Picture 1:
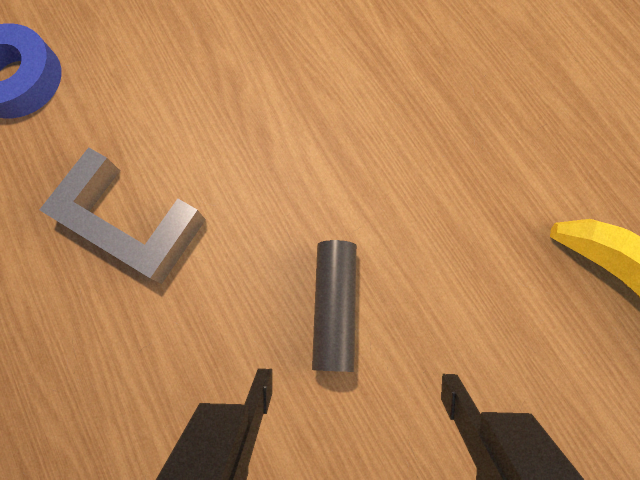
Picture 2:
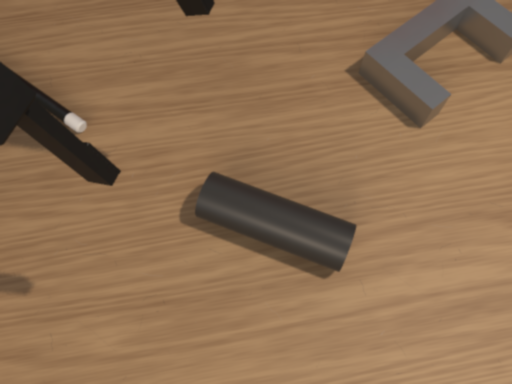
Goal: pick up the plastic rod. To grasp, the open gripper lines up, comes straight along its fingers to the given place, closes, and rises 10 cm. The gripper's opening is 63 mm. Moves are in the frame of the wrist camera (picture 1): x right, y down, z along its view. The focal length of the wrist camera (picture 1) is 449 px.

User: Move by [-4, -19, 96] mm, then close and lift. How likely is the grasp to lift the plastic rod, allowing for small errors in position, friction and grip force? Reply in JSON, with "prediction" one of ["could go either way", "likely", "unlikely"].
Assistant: {"prediction": "unlikely"}

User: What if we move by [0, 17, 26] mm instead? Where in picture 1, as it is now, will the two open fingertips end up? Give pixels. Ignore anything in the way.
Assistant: [278, 401] and [425, 405]

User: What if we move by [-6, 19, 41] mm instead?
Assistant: [269, 394] and [404, 398]

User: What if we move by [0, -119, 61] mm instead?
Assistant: [285, 110] and [408, 112]

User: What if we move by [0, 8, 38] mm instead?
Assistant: [281, 372] and [418, 376]

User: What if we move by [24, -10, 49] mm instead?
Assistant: [332, 329] and [463, 333]

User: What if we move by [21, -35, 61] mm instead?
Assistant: [325, 275] and [449, 278]

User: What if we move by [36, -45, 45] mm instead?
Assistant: [357, 256] and [491, 259]
